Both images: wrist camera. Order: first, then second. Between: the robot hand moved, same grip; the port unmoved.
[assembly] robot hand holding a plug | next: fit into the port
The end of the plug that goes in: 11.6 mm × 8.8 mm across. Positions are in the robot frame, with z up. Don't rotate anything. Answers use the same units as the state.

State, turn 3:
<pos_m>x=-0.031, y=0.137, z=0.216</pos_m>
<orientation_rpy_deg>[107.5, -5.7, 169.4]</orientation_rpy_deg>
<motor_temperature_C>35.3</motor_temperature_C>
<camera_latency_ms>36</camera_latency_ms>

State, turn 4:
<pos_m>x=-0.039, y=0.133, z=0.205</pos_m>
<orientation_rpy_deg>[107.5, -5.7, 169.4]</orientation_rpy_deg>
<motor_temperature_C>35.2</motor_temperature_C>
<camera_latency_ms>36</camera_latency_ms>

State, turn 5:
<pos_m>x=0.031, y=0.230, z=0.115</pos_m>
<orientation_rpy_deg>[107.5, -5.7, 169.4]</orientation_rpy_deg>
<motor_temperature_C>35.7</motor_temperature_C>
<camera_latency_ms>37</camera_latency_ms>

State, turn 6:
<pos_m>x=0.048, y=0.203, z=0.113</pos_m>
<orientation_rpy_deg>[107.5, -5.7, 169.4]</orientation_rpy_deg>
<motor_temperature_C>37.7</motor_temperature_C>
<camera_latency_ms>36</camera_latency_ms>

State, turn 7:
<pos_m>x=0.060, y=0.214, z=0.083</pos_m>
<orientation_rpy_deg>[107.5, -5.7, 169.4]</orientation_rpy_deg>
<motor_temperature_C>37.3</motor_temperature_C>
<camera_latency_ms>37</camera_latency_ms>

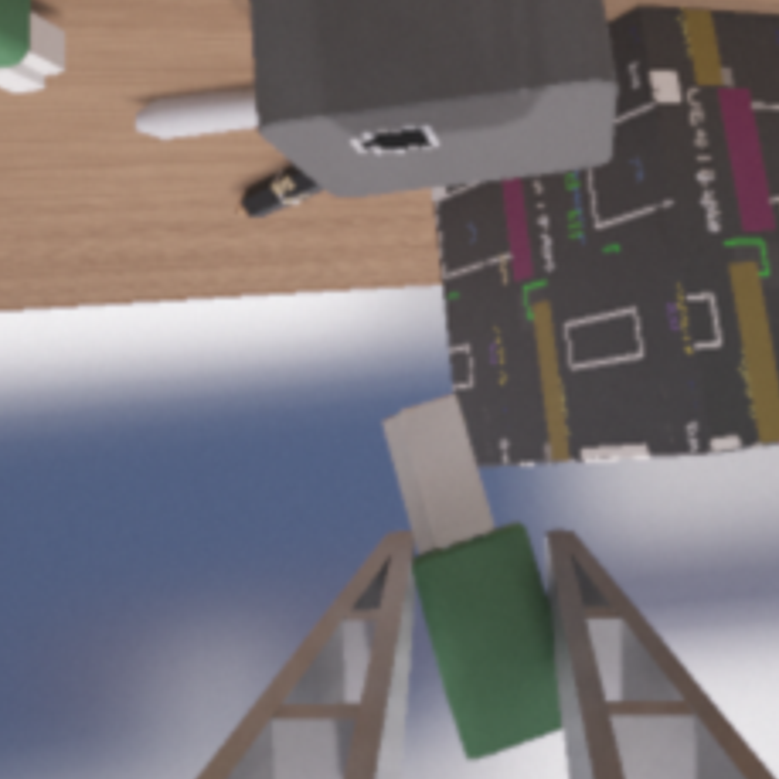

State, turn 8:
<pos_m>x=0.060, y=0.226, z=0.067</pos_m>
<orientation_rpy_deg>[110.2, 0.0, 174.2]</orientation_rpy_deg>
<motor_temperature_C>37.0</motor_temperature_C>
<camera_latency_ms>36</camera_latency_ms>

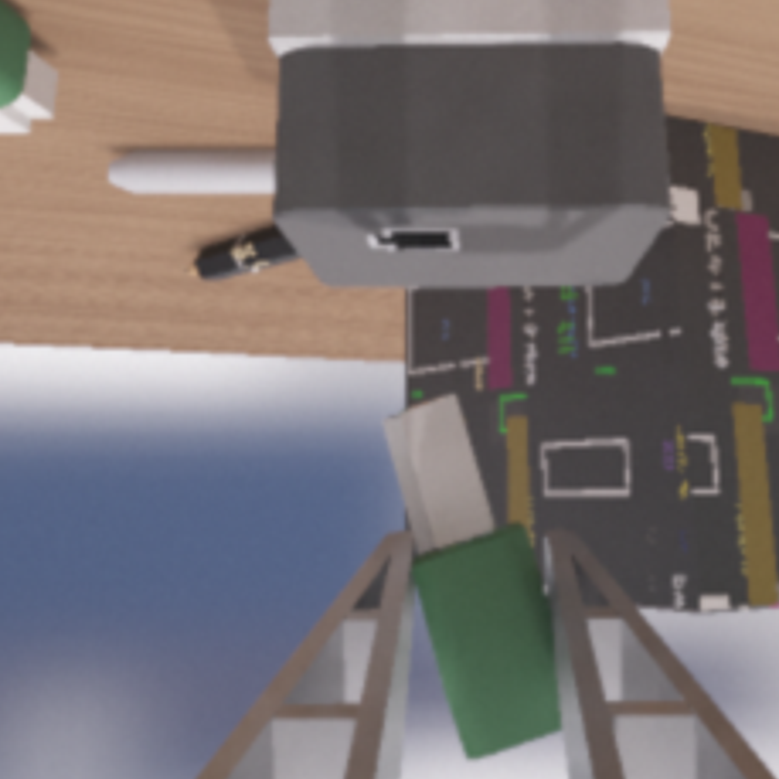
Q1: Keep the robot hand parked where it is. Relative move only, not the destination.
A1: x=0.000, y=0.000, z=0.000
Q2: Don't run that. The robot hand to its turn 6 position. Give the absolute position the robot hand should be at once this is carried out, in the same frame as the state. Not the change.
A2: x=0.048, y=0.203, z=0.113
